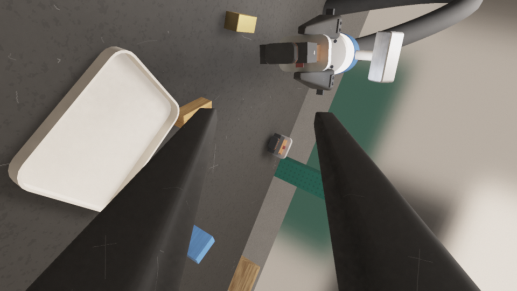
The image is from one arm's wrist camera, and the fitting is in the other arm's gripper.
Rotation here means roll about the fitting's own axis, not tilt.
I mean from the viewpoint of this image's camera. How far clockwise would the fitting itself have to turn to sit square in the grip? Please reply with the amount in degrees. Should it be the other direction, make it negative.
5
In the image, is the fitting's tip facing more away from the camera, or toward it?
Toward
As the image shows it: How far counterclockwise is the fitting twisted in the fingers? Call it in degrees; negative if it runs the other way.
5
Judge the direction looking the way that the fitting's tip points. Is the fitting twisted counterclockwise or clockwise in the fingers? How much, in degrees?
Clockwise, 5°
